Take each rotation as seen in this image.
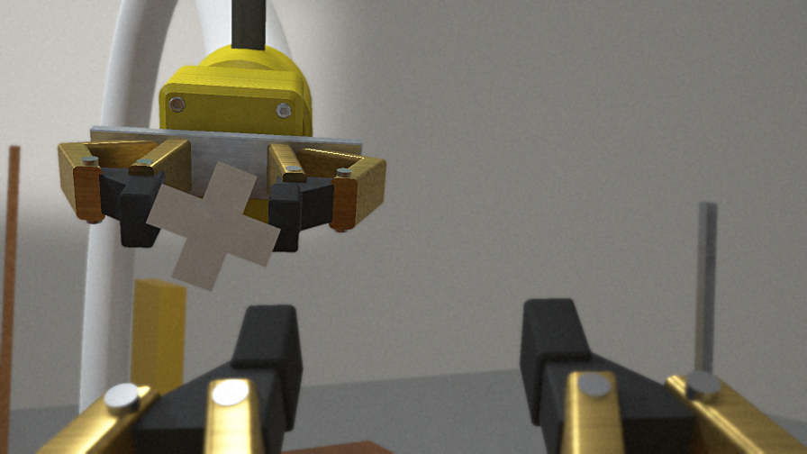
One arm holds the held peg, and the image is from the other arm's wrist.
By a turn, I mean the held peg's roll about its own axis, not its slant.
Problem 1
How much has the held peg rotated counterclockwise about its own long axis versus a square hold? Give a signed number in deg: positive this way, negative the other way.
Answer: -19
